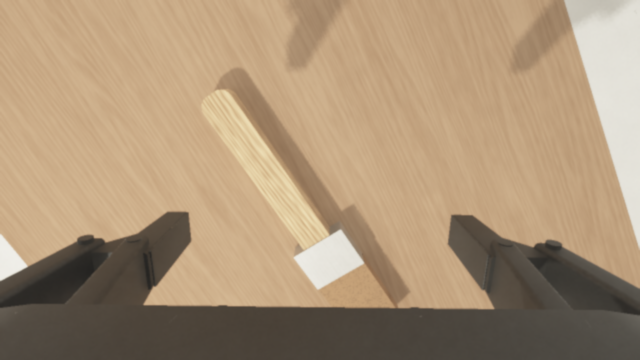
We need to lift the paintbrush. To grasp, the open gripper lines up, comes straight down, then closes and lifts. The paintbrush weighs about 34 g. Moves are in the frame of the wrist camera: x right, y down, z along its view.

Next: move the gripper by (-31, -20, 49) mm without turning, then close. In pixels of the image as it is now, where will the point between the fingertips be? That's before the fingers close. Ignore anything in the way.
(261, 179)

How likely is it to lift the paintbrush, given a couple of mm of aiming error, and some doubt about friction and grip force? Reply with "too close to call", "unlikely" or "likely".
unlikely

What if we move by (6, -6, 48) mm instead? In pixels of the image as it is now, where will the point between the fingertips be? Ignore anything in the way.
(331, 204)

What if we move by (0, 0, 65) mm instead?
(319, 213)

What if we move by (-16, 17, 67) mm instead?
(293, 241)

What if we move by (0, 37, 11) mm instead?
(319, 310)

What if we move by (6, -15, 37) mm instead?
(332, 188)

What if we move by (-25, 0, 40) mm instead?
(271, 217)

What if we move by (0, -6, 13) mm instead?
(319, 211)
